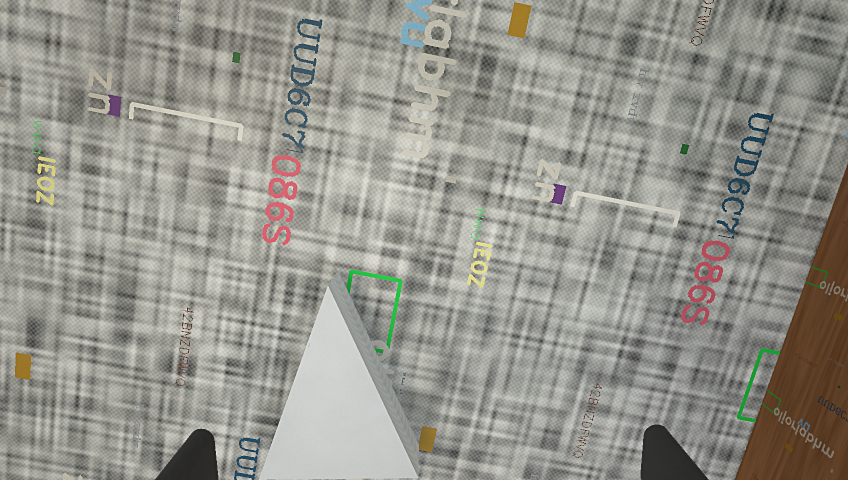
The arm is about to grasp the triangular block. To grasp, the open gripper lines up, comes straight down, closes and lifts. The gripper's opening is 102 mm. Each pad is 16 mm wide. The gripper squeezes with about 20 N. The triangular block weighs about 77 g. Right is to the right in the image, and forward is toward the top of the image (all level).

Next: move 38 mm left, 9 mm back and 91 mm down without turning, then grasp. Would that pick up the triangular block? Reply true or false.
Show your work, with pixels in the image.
Open fingertips: [215, 343] and [456, 340]
Their height above the table: 30 mm
Way in: clear.
Between the pads: nothing. They close 4 mm short of it.
Answer: false

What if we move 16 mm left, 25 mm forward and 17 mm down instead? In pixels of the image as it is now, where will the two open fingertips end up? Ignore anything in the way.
[178, 332] and [562, 328]

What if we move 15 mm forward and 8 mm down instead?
[227, 383] and [630, 379]

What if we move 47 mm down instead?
[275, 369] and [581, 366]

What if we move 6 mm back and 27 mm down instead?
[256, 419] and [600, 416]

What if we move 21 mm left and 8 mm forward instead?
[127, 425] and [553, 421]

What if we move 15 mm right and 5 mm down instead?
[284, 444] and [690, 440]
